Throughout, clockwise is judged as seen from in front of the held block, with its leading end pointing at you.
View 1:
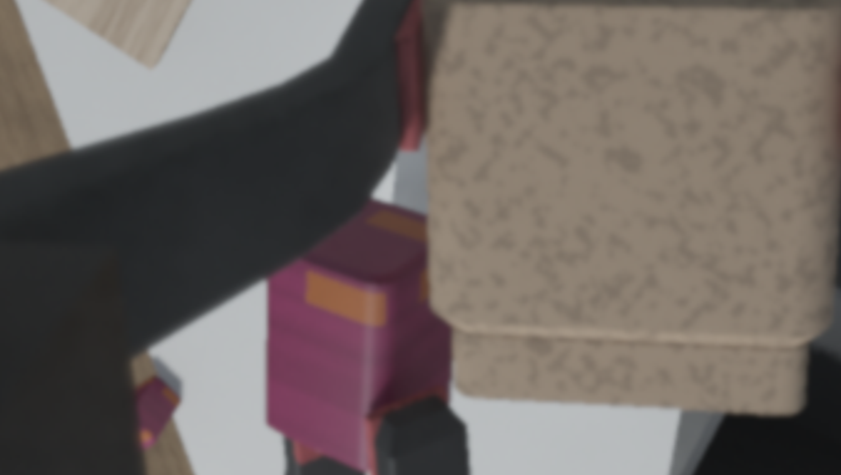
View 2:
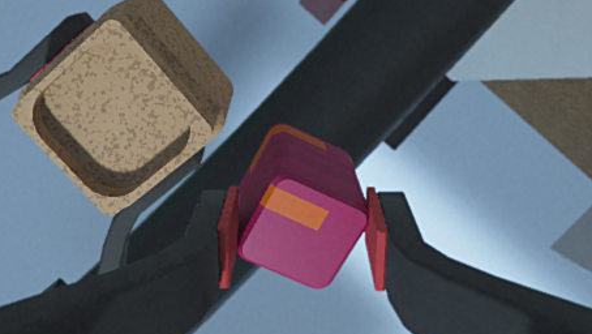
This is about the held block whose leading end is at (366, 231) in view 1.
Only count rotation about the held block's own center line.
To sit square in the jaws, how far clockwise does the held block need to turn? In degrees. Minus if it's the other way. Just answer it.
28
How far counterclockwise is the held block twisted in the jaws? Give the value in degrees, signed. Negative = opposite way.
28
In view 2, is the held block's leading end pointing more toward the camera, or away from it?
away
